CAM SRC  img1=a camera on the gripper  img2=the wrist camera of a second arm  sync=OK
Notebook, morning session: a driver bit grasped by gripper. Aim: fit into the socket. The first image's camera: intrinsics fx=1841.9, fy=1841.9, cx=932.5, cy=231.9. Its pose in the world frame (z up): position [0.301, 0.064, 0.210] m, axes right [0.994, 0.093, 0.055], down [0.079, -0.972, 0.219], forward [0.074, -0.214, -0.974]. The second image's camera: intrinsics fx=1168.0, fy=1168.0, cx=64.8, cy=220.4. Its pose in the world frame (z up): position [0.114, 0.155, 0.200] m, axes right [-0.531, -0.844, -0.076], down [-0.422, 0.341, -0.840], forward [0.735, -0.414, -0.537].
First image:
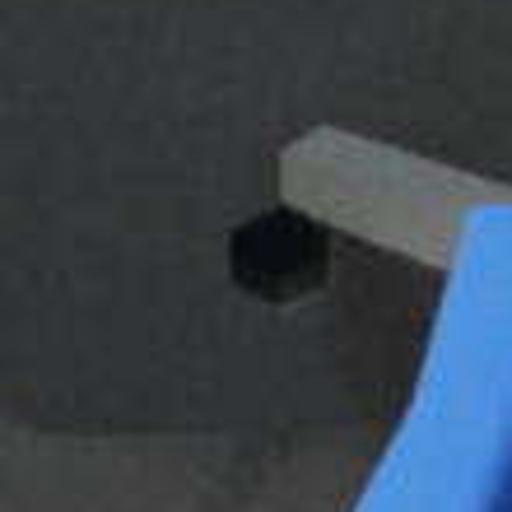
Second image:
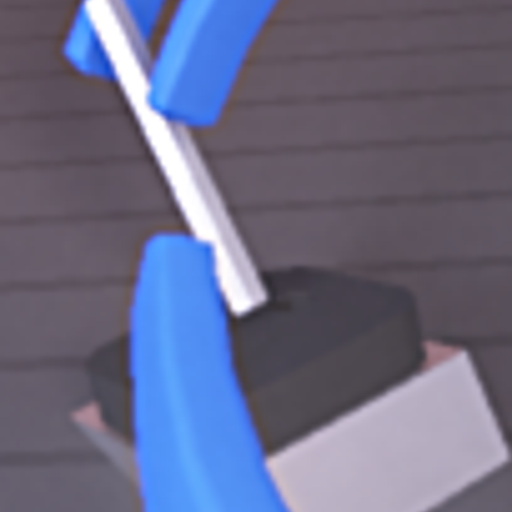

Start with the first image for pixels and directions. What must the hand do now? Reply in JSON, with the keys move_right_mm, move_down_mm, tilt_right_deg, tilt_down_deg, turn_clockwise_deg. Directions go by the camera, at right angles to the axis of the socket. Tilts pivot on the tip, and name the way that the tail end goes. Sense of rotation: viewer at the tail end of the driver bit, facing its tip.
{"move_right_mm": -3.5, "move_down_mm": 7.5, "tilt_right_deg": -22, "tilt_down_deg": -1, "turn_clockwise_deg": 0}
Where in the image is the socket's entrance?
(282, 258)
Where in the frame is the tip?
(319, 171)
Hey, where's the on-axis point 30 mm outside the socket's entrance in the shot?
(317, 363)
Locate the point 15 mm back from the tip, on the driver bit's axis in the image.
(411, 206)
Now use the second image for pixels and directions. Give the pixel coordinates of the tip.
(252, 307)
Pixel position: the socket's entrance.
(291, 301)
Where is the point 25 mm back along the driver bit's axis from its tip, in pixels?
(198, 197)
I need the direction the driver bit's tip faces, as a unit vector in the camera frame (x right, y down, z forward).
[0.42, 0.90, -0.08]
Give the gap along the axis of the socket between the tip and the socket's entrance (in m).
0.0013
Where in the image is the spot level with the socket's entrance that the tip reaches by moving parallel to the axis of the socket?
(253, 313)
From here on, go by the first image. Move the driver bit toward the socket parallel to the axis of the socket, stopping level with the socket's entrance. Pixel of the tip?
(318, 168)
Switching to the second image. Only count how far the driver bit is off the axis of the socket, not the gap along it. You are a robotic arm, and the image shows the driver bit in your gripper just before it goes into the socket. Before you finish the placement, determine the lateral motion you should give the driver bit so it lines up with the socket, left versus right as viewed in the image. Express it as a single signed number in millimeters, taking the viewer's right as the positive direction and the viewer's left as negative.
+8.0 mm
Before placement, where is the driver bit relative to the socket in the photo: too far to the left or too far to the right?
It's too far to the left.
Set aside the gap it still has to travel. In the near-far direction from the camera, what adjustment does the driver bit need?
Move it farther from the camera.
